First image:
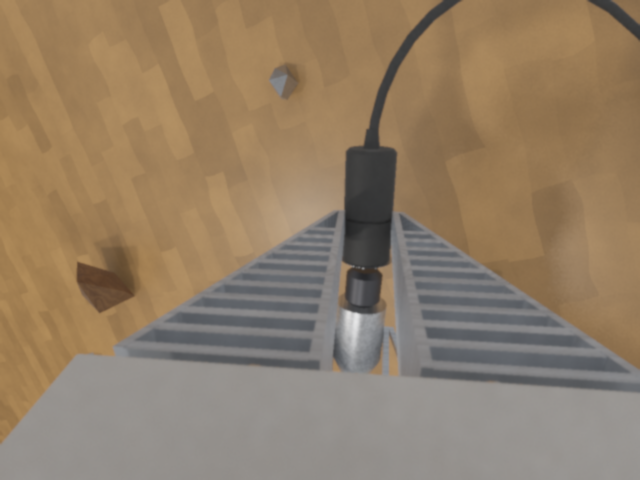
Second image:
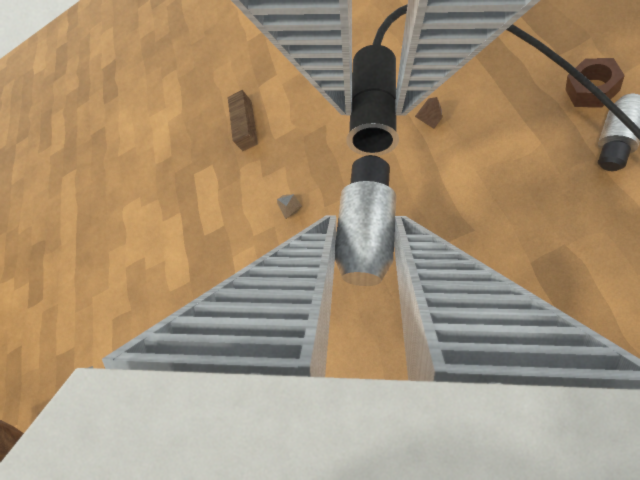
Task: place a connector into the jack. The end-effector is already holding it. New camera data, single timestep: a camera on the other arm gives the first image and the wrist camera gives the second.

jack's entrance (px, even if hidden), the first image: (366, 258)
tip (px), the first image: (365, 268)
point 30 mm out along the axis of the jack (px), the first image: (362, 331)
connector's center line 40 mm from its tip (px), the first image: (355, 360)
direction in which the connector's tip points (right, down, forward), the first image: [0.06, -0.94, -0.34]
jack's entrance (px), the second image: (372, 140)
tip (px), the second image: (371, 163)
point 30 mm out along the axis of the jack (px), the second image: (370, 215)
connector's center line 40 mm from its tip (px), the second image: (362, 266)
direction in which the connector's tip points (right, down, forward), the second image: [0.12, -0.91, 0.41]
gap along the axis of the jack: 6.2 mm
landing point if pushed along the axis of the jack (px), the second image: (371, 149)
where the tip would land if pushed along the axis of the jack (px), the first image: (365, 253)
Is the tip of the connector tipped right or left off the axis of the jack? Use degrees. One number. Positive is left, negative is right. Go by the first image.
-2.8
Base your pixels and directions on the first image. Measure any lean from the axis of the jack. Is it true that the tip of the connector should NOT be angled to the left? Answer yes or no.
no
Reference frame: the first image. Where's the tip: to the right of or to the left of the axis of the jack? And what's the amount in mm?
left, 0.2 mm
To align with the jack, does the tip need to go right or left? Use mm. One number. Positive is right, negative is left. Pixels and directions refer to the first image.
+0.2
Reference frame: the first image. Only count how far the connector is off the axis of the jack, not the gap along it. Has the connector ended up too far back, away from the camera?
Yes
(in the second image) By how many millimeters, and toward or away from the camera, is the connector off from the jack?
4.9 mm away from the camera.
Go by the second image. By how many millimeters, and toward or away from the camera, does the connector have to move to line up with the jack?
4.9 mm toward the camera.
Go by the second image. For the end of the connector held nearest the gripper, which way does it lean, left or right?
left
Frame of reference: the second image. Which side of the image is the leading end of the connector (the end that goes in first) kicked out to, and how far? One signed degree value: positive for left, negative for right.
-2.7°
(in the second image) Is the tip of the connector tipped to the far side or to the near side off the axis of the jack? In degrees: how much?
far side, 1.1 degrees
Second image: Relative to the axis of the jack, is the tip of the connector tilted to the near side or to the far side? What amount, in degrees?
far side, 1.1 degrees
